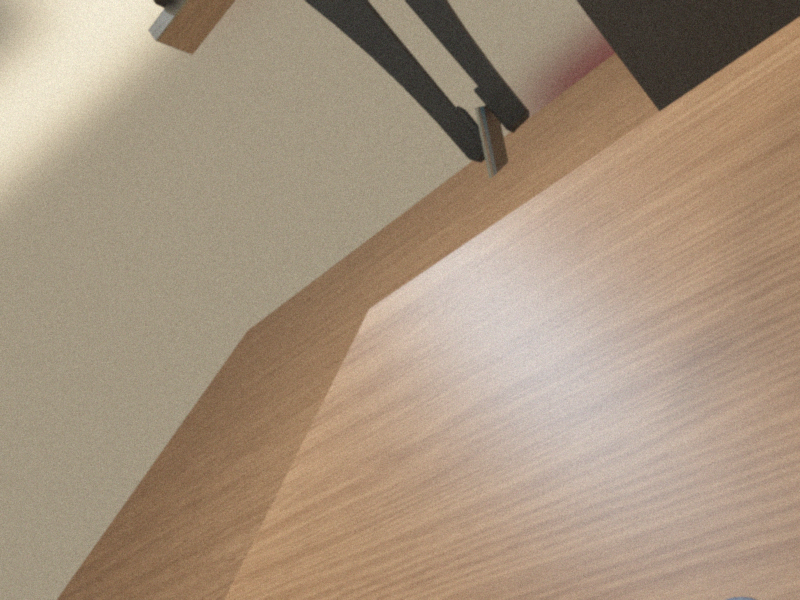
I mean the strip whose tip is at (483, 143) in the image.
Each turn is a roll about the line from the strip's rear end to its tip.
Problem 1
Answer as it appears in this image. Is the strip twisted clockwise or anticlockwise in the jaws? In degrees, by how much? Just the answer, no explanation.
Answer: Clockwise, 31°

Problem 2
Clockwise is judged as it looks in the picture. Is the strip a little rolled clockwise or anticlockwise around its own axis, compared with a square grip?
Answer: Clockwise

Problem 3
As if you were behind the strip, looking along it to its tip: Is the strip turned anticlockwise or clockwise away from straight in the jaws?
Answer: Anticlockwise
